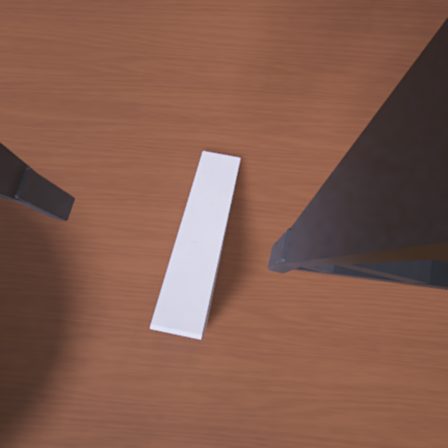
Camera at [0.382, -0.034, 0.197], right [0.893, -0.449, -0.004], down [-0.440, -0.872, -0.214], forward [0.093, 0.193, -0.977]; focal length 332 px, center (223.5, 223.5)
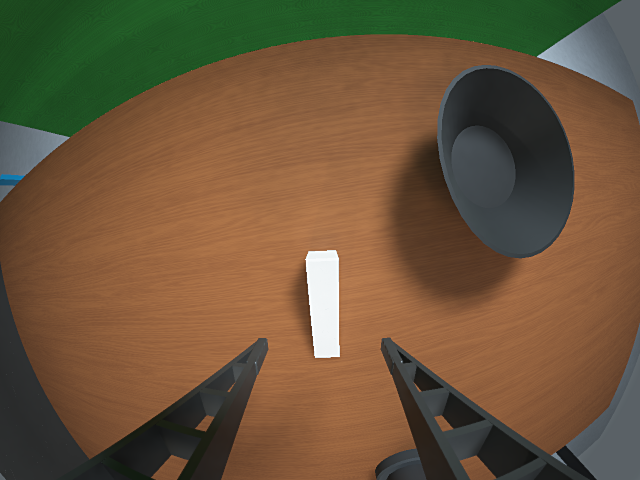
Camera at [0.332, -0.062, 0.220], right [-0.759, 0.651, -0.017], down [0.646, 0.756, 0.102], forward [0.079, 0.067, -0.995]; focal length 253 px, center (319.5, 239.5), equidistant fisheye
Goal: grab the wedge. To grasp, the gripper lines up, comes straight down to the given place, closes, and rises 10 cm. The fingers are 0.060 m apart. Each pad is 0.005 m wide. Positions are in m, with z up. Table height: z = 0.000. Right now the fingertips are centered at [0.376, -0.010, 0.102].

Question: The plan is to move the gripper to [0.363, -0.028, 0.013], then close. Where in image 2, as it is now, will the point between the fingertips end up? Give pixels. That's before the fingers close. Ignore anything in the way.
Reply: [323, 269]

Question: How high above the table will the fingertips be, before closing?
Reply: 0.013 m

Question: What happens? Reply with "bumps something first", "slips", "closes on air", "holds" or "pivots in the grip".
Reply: holds

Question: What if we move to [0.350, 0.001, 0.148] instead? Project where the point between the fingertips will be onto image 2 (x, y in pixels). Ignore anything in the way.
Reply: [398, 383]

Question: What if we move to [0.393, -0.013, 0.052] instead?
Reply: [303, 322]

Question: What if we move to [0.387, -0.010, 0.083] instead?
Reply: [311, 339]

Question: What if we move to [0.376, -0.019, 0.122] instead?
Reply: [311, 354]

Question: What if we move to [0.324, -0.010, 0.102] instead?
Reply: [403, 283]

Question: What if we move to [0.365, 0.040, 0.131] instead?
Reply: [406, 418]

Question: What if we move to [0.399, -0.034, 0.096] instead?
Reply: [264, 332]

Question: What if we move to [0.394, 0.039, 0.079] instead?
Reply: [350, 387]
